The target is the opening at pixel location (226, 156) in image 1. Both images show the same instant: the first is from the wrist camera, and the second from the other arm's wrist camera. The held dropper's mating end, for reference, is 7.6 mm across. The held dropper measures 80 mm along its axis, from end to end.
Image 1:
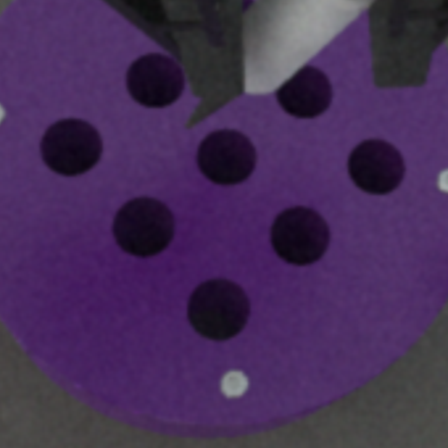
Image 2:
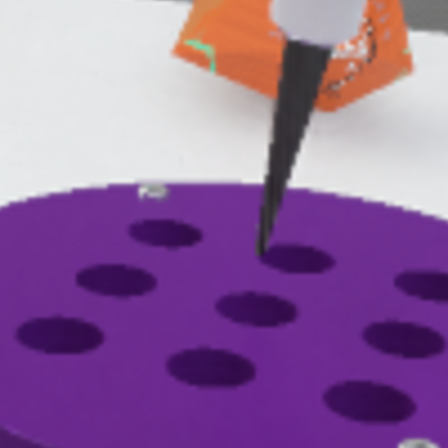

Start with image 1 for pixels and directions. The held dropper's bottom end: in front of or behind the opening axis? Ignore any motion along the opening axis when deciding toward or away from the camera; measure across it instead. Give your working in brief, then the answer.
Image 1: tip at [188, 125], opening at [226, 156]
Image 2: tip at [259, 253], opening at [256, 309]
Let g be the gap along the axis, d the offset away from image 1's camera, and s the offset to the right in image 1
s ≈ -8.9 mm
In image 1 it looks 4.5 mm out along the axis: 0.31 g + 0.95 d + 0.06 s = 4.5
In image 2 it looks 8.6 mm out along the axis: 0.92 g + 0.17 d - 0.36 s = 8.6
Solving: g = 5.2 mm, d = 3.6 mm
Answer: Behind
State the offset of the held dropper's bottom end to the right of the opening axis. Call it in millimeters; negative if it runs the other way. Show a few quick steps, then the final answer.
Tip at [188, 125], opening at [226, 156]
Gap along the axis ≈ 5.2 mm
Pushed straight in, it lands at [187, 133]
Its miss has a component of 42.6 px to the left
Scale that way ≈ 4.81 px/mm
Offset = 42.6 / 4.81 = 8.9 mm
Answer: -8.9
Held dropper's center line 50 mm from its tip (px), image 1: [273, 39]
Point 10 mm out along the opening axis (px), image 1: [230, 142]
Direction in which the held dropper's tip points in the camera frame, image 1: [-0.39, 0.29, 0.87]
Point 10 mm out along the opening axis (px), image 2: [263, 247]
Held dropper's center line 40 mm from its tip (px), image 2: [313, 24]
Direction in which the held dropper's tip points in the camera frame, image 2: [-0.17, 0.82, 0.55]
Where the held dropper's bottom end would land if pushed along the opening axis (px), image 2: [256, 284]
